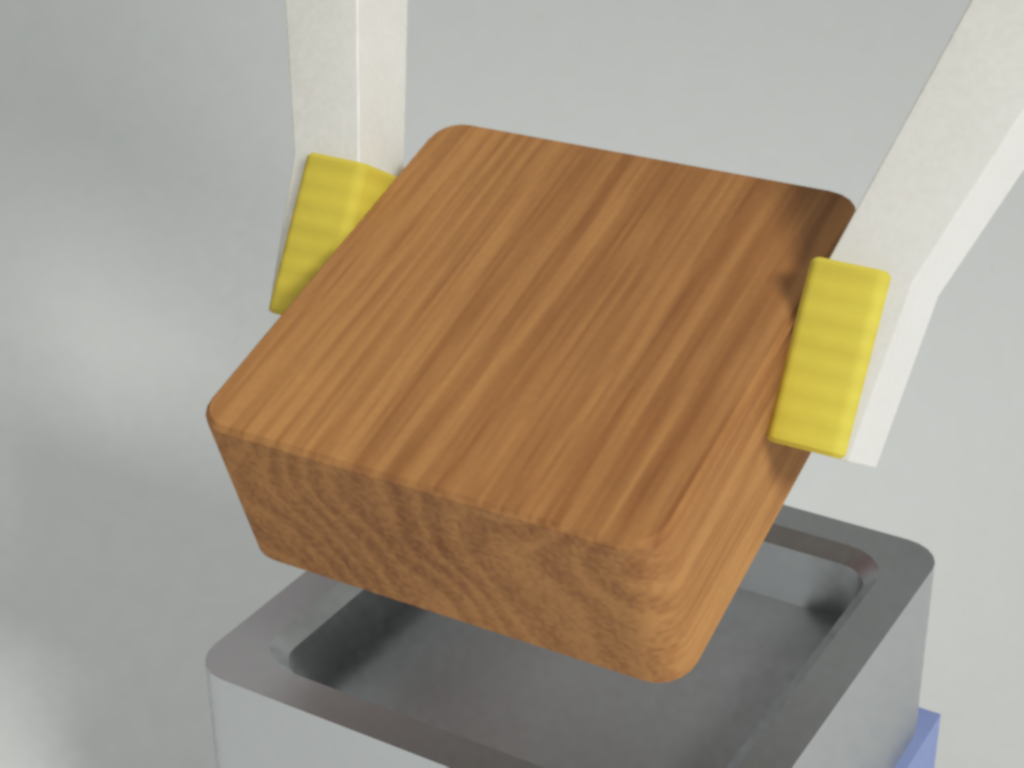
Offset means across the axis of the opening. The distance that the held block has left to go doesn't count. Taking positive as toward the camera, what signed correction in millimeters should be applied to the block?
-6.1 mm
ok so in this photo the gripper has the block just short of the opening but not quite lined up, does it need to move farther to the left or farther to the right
farther to the right
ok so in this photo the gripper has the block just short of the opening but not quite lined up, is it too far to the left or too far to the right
too far to the left
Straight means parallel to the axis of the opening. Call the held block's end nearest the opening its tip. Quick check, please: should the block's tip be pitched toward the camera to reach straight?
Yes
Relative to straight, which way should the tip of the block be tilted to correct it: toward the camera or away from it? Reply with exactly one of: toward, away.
toward
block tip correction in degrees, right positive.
-9
